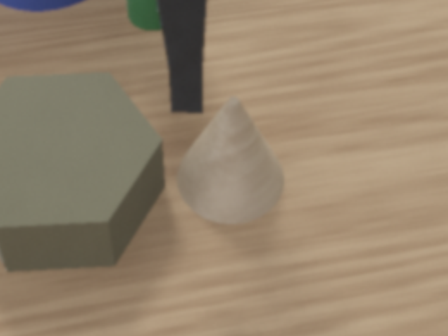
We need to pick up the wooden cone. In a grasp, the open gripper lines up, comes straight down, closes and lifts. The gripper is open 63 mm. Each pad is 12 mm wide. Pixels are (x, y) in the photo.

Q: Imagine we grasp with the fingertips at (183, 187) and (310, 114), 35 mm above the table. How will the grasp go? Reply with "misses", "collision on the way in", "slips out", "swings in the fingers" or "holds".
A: slips out
